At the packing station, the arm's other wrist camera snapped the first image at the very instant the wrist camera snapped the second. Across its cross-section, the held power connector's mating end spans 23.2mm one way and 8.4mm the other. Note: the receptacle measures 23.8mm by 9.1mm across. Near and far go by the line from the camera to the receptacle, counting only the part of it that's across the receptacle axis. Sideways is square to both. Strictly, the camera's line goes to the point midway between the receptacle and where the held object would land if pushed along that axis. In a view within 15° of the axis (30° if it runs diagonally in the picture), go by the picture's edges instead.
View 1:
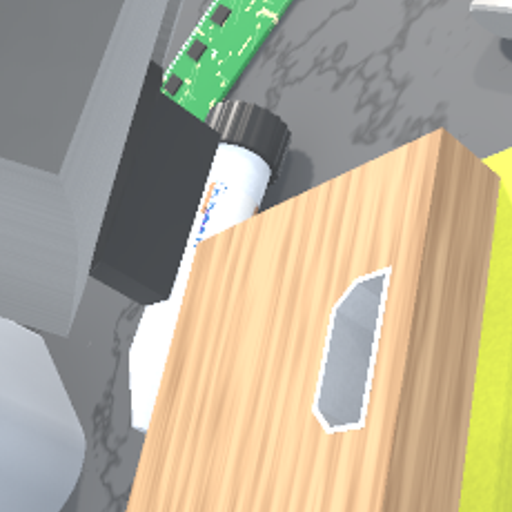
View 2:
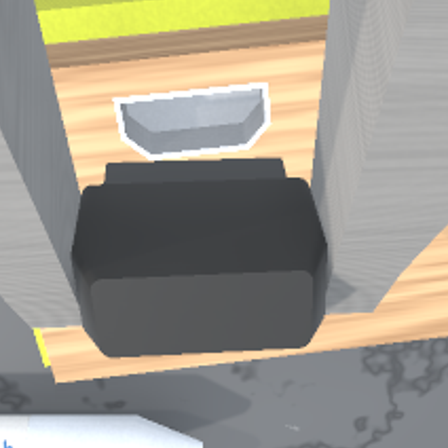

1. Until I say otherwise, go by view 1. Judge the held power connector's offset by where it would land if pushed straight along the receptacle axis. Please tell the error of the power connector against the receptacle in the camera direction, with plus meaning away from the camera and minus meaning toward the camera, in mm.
-3.0 mm

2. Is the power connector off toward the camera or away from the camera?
toward the camera

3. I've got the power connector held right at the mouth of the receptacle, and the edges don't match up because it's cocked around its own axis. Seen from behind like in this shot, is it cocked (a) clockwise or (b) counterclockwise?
a

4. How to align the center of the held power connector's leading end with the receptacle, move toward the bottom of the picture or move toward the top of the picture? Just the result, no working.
Down

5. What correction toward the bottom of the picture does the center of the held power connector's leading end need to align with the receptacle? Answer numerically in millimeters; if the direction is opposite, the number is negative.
2.2
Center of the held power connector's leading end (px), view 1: (177, 224)
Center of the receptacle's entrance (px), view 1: (349, 351)
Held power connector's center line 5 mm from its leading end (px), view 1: (145, 203)
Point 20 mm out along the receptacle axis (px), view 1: (249, 289)
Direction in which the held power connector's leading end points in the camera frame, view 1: [0.78, 0.41, 0.48]
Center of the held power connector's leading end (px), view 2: (196, 189)
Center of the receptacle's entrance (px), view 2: (195, 123)
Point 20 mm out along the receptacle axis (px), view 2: (198, 170)
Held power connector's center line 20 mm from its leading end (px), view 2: (201, 259)
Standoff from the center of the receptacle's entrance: 35.6 mm
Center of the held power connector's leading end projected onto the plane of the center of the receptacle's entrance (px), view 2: (191, 100)
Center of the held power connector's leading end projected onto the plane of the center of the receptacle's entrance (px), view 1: (369, 345)
